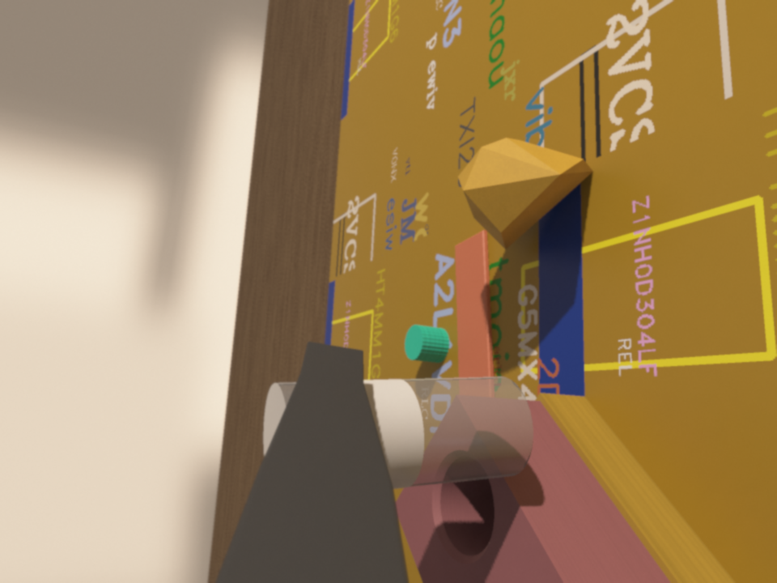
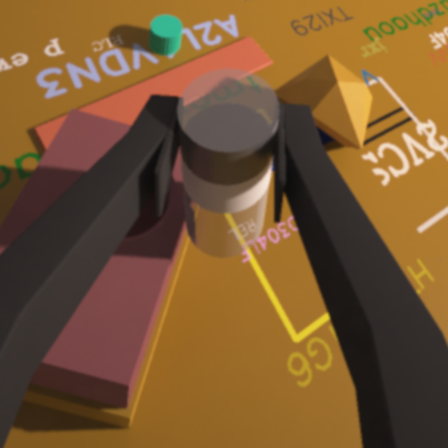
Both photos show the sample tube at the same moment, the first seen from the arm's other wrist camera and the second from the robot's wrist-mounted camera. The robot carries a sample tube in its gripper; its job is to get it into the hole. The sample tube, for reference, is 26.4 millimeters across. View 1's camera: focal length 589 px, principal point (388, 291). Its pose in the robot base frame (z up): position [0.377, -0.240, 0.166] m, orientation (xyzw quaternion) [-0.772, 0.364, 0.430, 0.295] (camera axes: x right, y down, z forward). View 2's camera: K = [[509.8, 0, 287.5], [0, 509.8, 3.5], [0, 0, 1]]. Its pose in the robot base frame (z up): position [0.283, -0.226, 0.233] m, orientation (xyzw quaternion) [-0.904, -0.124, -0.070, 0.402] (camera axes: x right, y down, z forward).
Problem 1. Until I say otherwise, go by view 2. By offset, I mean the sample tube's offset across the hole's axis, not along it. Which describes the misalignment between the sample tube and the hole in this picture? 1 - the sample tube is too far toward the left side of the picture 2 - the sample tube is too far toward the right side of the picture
2
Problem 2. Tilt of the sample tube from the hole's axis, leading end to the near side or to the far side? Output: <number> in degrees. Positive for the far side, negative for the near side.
-1
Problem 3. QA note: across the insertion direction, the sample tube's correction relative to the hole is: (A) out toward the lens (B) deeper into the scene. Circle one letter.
B
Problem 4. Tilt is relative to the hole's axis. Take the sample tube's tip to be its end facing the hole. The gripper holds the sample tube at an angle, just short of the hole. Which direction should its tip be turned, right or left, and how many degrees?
Left, 7 degrees
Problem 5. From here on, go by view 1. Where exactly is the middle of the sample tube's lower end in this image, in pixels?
(506, 425)
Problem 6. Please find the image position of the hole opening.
(460, 505)
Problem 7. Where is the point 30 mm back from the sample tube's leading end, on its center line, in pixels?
(406, 432)
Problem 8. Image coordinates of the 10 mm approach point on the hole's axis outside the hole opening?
(432, 506)
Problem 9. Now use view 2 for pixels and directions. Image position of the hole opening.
(128, 193)
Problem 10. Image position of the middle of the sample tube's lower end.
(225, 219)
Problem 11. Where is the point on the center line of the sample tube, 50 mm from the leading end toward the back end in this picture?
(228, 136)
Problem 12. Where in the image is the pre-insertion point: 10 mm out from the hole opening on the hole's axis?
(129, 179)
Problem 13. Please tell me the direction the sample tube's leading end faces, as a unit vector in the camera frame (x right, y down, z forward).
[-0.10, 0.74, 0.67]
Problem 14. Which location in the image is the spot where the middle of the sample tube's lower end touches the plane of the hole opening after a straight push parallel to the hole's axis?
(223, 222)
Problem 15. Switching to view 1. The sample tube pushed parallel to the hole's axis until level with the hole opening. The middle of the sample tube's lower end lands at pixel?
(514, 425)
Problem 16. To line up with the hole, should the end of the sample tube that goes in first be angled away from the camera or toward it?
away
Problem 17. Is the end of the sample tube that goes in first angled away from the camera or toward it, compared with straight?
toward
